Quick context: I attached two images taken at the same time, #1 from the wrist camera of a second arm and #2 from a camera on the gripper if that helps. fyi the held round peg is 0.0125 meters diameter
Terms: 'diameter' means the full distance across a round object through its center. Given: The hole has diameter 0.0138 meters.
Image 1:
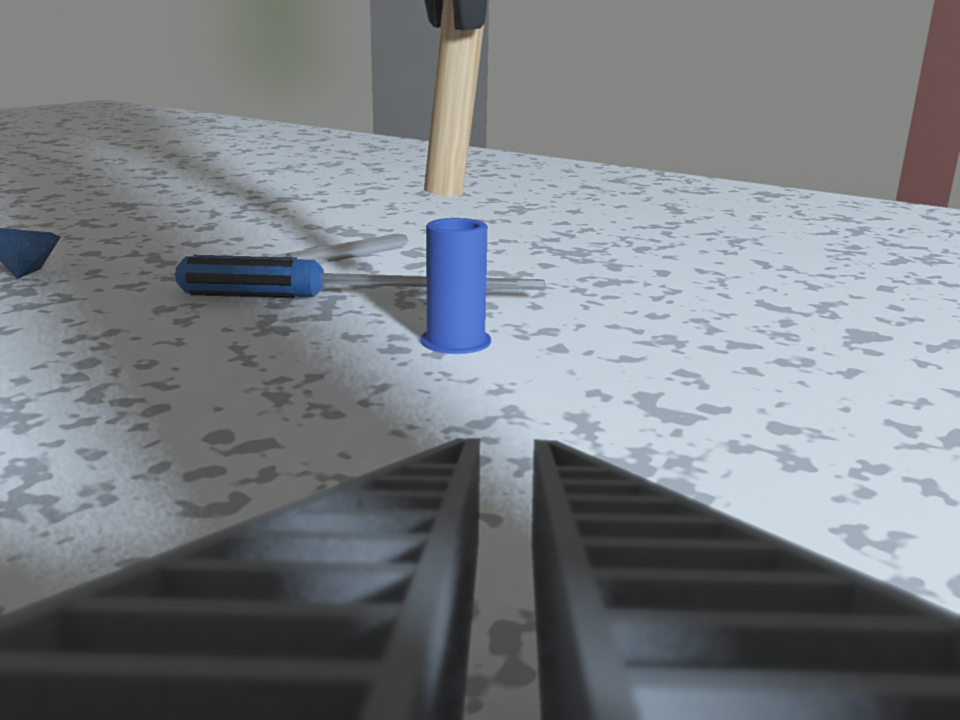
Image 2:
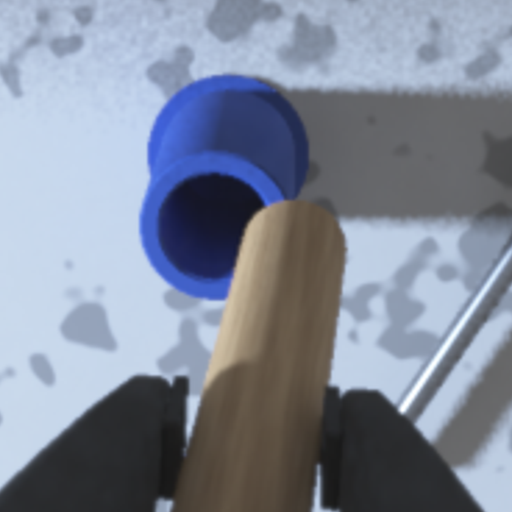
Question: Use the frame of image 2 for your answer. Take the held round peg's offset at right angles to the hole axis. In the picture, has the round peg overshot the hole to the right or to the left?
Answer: It has overshot to the right.
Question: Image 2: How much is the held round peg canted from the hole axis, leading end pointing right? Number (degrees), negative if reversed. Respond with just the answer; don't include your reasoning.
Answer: 3
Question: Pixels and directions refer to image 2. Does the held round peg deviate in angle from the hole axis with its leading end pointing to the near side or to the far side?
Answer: Near side
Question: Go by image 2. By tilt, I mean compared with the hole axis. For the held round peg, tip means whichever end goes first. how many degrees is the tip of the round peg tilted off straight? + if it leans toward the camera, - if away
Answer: +6°
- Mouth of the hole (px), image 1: (456,224)
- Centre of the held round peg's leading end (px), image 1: (443,191)
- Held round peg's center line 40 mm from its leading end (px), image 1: (458,60)
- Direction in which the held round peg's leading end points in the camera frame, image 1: [-0.13, 0.91, 0.39]
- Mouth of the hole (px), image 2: (215,227)
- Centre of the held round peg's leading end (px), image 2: (294,249)
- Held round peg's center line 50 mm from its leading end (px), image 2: (256,440)
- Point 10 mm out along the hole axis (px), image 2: (211,250)
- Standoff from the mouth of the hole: 8.5 mm
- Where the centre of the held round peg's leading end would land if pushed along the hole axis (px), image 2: (295,229)
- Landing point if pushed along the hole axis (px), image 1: (443,217)
